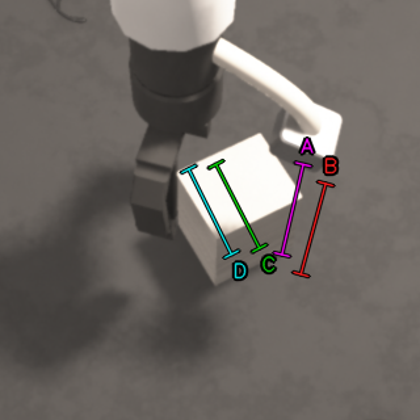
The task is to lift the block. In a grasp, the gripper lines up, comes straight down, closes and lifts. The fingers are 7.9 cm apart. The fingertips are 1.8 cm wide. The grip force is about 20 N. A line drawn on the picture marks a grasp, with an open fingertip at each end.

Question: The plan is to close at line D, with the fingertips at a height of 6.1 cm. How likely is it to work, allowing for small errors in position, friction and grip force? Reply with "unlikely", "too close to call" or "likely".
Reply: likely
